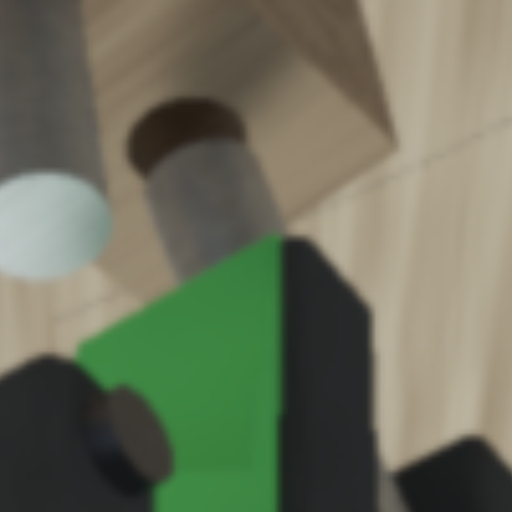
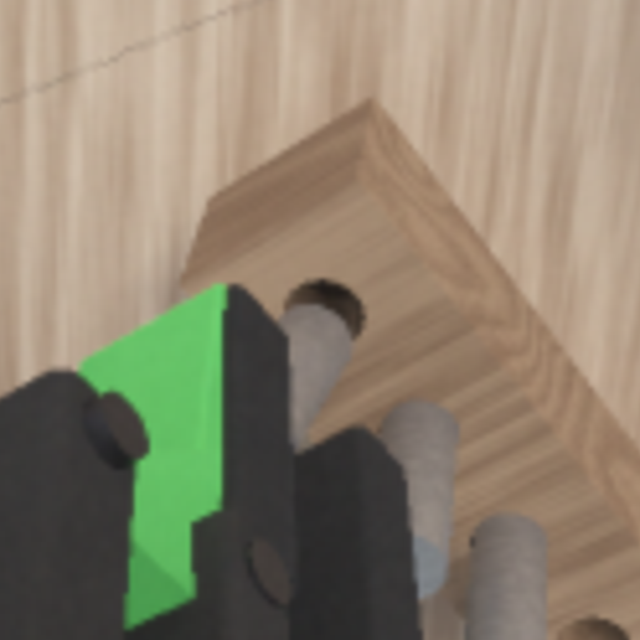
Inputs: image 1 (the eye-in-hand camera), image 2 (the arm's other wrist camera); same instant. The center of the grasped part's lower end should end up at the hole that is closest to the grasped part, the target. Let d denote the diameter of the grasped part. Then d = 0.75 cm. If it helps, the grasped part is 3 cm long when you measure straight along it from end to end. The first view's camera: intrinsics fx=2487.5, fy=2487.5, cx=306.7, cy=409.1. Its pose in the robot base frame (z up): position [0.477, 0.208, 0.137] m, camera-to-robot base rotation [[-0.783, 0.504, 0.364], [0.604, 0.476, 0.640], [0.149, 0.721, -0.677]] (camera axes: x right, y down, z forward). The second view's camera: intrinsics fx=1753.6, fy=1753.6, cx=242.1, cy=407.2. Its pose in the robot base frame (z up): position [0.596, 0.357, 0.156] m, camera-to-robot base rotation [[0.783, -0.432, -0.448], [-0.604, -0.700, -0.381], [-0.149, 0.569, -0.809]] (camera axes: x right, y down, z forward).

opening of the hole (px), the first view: [186, 144]
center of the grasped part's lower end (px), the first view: [202, 183]
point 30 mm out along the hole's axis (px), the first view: [250, 497]
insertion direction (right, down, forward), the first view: [-0.15, -0.72, 0.68]
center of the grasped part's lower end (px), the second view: [313, 341]
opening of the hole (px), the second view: [323, 315]
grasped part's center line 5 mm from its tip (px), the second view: [297, 365]
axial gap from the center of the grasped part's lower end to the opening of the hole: 4.2 mm
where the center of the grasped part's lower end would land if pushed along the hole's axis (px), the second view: [318, 318]
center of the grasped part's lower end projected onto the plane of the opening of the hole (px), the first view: [194, 139]
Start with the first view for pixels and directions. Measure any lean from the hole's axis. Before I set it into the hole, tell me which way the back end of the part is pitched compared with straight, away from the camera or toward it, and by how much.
Away from the camera by 7°
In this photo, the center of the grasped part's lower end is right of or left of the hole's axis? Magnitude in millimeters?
right, 0.5 mm
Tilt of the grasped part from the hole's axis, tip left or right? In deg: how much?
left, 9°
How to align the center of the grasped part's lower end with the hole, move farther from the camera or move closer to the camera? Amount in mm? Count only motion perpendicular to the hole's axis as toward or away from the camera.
farther, 0.3 mm
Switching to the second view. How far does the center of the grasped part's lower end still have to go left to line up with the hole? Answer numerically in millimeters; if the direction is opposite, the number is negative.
-0.5
